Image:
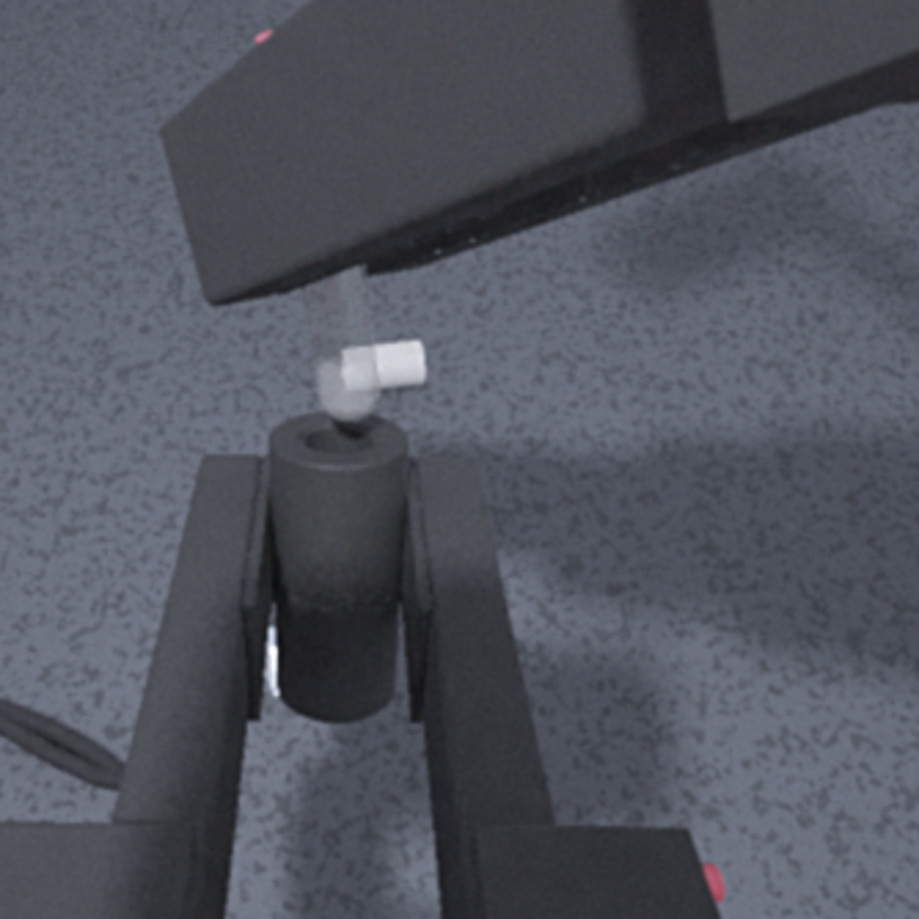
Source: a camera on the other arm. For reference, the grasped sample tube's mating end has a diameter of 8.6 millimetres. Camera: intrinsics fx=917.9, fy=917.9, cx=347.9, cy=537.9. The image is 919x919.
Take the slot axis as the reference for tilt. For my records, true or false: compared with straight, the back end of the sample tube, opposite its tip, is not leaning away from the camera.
True
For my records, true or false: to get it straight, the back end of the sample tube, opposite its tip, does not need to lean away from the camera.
False
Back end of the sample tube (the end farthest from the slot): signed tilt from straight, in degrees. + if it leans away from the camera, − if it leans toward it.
-8°
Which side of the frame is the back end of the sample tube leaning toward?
Left
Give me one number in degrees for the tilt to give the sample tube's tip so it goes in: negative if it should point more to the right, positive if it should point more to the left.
+8°
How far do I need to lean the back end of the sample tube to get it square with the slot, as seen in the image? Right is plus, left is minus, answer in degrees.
8°
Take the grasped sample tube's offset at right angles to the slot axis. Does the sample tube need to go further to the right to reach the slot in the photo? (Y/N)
N
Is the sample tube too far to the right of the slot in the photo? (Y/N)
Y
